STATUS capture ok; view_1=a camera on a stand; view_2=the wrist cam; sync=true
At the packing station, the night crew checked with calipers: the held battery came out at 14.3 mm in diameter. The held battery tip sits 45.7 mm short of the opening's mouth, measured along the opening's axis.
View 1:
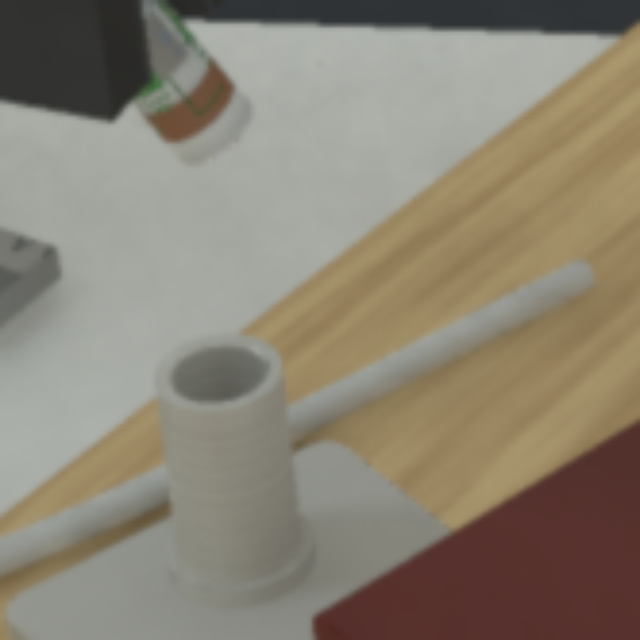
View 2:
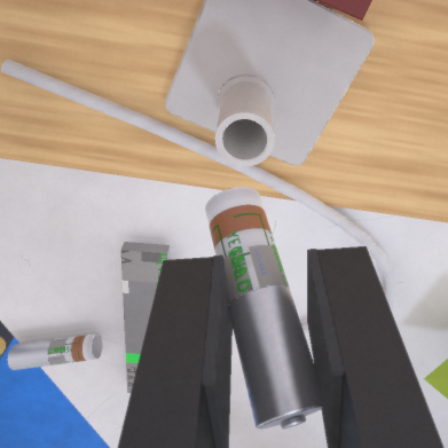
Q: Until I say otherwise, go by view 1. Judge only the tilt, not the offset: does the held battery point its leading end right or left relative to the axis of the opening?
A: right
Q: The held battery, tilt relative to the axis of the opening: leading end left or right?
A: right
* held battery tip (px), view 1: (217,134)
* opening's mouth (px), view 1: (218,371)
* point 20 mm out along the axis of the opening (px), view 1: (205,271)
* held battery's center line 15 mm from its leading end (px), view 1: (161,68)
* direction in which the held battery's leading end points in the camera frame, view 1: [0.52, 0.72, 0.46]
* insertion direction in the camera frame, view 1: [0.04, 0.87, 0.49]
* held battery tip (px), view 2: (232,202)
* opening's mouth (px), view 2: (244,140)
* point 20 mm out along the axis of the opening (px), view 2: (244,167)
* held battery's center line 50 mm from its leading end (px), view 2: (292,417)
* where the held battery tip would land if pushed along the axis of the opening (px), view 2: (237,130)
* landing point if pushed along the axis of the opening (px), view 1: (246,368)
